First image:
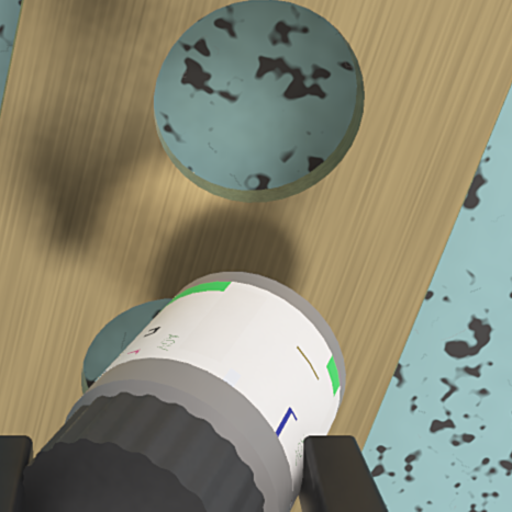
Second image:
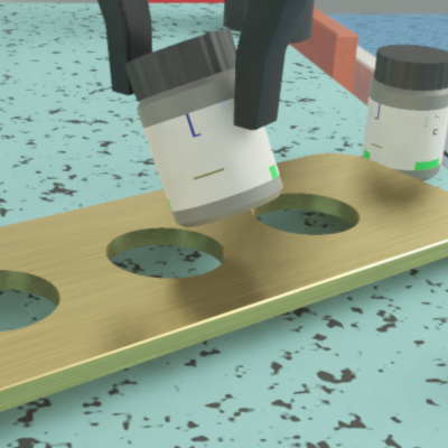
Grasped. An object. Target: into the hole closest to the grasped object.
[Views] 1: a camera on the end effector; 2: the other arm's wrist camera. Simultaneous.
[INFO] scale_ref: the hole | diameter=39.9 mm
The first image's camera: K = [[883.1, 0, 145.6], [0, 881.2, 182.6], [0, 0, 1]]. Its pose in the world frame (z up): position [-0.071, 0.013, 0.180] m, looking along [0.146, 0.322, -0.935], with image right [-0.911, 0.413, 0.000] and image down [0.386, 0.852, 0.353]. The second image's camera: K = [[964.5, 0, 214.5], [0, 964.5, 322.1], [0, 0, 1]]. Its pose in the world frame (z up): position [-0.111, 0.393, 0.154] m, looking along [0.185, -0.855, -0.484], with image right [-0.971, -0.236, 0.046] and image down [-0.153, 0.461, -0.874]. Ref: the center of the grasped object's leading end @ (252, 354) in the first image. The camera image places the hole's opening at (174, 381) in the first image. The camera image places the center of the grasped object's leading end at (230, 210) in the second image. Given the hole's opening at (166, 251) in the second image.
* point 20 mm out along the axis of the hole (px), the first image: (177, 439)
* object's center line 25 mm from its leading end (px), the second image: (206, 136)
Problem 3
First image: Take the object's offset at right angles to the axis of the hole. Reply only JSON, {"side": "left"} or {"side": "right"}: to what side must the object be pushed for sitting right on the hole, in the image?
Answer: {"side": "left"}
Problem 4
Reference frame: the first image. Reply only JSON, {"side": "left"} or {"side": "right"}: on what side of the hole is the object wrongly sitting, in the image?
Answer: {"side": "right"}
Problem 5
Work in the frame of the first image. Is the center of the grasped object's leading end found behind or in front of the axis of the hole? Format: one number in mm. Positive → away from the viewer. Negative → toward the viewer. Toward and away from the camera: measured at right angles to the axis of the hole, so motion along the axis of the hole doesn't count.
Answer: -13
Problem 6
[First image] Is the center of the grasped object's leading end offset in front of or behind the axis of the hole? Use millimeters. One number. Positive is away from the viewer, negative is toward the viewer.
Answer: -13
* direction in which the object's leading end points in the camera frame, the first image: [0.44, -0.33, 0.83]
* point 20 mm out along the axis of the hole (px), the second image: (167, 195)
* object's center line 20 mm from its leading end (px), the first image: (213, 412)
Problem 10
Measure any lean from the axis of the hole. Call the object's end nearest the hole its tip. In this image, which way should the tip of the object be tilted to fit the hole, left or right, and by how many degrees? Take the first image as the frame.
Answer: Left, 26 degrees
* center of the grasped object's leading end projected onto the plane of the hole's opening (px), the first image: (245, 317)
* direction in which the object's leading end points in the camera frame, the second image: [0.32, 0.92, 0.22]
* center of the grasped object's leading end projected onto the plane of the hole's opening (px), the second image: (228, 250)
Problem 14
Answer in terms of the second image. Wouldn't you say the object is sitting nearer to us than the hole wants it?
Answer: No
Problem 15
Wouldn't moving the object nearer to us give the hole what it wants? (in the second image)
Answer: Yes
